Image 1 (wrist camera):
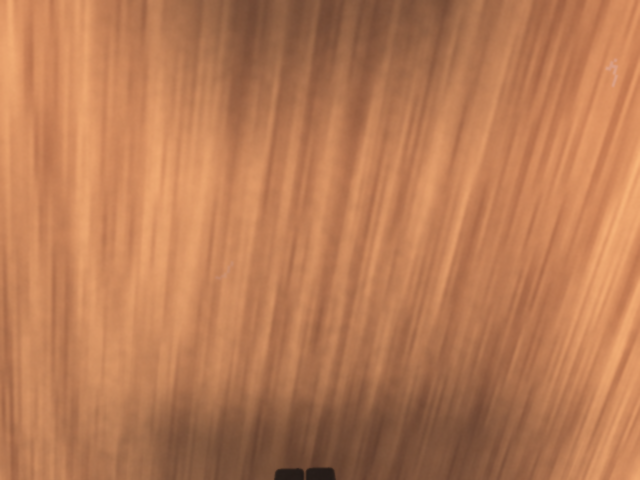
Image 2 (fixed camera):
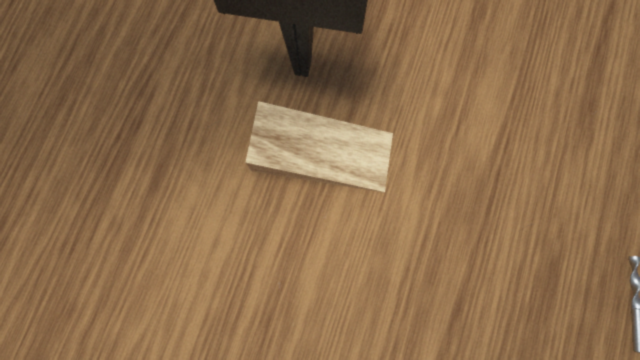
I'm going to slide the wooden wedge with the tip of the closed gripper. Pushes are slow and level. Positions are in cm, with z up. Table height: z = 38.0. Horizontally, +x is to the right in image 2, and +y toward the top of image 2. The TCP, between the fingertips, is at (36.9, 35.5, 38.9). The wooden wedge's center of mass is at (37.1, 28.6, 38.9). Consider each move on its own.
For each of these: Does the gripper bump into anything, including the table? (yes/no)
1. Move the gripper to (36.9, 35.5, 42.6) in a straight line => no
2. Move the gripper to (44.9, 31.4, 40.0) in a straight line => no
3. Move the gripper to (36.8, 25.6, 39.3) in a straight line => yes
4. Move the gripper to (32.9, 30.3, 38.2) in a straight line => yes
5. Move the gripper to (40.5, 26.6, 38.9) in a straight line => yes
